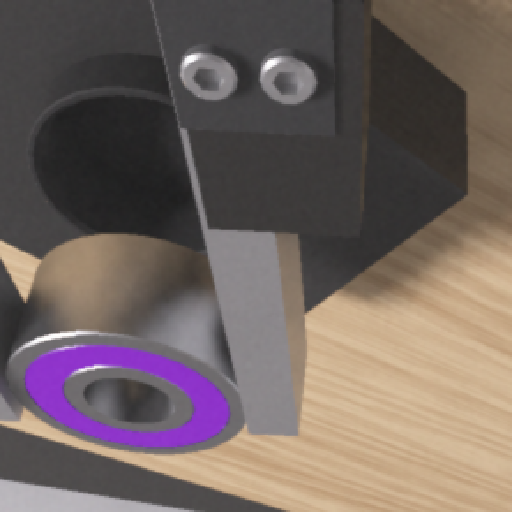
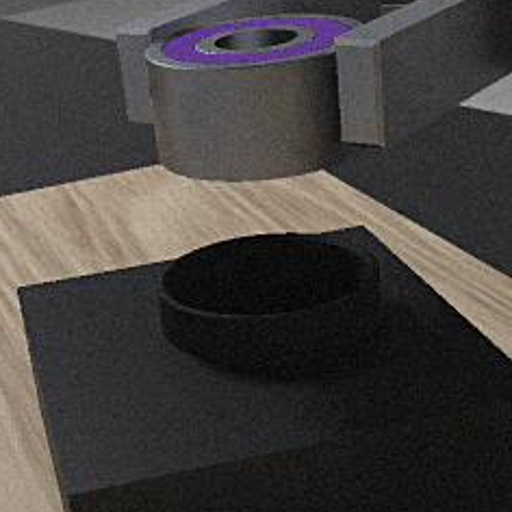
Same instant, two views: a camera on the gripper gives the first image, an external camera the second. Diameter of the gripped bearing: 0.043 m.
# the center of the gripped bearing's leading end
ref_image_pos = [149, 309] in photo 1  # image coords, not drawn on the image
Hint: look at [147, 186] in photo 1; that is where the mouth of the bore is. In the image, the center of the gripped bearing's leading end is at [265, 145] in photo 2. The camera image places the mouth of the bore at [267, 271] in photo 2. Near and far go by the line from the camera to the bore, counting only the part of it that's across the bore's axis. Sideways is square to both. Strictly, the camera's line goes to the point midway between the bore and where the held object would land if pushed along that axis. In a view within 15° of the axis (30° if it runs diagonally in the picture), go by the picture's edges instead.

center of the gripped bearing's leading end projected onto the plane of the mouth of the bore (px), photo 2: [277, 281]
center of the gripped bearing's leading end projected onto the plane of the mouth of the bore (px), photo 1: [175, 199]
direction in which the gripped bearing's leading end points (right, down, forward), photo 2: [0.11, 0.87, 0.48]

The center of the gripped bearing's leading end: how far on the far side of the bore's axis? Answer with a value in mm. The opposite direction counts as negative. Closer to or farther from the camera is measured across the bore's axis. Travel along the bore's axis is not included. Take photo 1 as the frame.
1.5

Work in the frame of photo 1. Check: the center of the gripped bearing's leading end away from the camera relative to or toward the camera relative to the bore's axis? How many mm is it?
1.5 mm away
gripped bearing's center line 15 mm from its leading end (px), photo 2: [258, 70]
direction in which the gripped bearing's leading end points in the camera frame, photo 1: [0.05, -0.87, 0.49]
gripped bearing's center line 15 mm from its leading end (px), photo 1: [135, 374]

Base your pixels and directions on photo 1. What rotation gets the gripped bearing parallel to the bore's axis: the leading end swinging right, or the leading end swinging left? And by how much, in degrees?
0.4 degrees right

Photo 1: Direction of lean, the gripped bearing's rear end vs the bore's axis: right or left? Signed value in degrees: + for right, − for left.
0.4
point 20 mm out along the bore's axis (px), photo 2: [259, 182]

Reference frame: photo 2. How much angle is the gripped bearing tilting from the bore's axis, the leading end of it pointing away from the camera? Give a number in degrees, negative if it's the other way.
1.0
